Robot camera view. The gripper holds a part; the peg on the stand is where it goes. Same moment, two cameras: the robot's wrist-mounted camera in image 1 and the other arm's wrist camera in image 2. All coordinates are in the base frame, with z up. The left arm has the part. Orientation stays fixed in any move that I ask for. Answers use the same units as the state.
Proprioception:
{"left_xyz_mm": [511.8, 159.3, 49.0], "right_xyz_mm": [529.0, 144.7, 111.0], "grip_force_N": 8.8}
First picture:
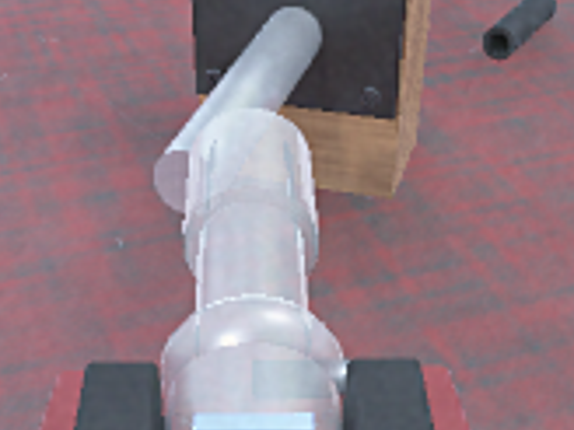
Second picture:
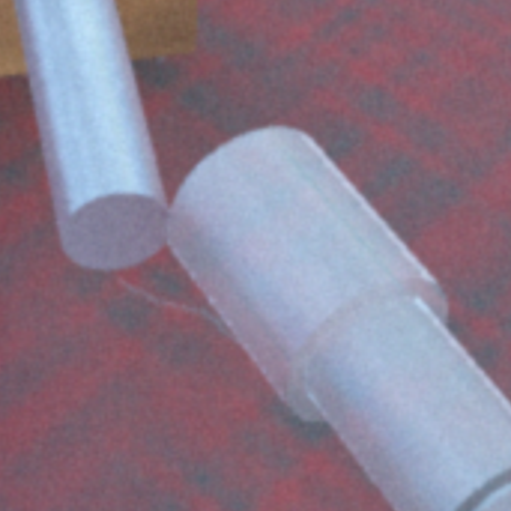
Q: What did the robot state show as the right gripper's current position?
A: [529.0, 144.7, 111.0]

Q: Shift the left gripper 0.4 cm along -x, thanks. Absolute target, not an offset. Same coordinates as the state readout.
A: [507.8, 159.3, 49.0]
